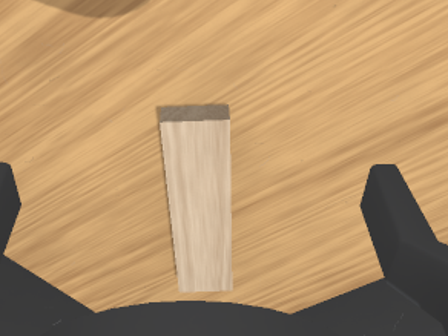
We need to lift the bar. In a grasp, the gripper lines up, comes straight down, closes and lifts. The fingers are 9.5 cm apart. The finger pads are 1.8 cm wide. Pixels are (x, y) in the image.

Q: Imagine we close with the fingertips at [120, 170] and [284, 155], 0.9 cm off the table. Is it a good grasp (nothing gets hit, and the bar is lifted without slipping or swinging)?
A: Yes
